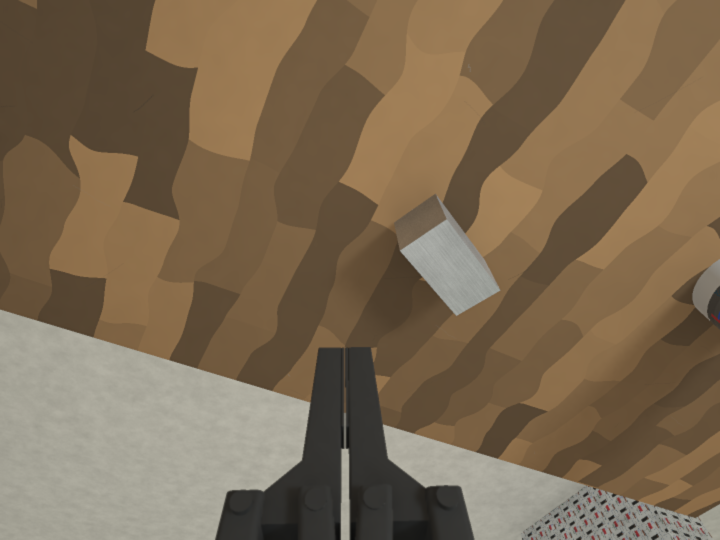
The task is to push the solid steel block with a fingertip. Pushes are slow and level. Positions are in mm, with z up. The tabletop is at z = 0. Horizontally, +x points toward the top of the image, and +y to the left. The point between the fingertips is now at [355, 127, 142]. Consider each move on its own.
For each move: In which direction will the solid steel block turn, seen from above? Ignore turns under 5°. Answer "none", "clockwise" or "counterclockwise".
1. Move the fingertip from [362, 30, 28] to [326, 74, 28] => counterclockwise
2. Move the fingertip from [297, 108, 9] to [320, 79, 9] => clockwise
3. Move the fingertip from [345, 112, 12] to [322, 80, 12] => none
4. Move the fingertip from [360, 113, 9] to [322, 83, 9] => counterclockwise
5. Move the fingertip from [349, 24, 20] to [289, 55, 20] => clockwise
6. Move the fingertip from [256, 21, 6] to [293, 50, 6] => none
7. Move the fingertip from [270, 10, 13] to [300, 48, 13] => none
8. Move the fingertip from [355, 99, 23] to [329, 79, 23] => none
